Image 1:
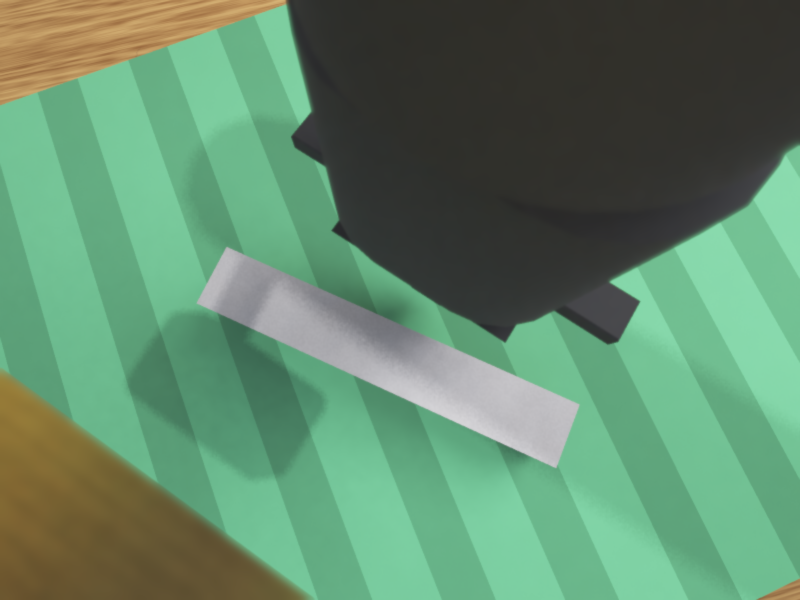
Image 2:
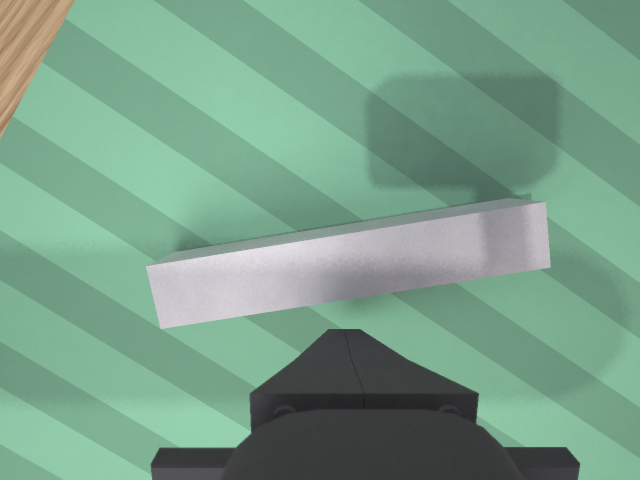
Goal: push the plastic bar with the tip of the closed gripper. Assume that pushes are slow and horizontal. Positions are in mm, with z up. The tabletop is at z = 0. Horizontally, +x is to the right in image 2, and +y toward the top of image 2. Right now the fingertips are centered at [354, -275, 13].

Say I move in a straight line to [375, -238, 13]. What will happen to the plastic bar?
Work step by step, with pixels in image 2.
The push goes from [343, 335] to [399, 243].
In image 2, it goes mostly up.
The center of mass is at [346, 259].
The push's line passes right of the center of mass.
Pushing up, right of the center of mass, turns it counterclockwise.
Answer: It slides, and turns counterclockwise by about 10° (seen from above).
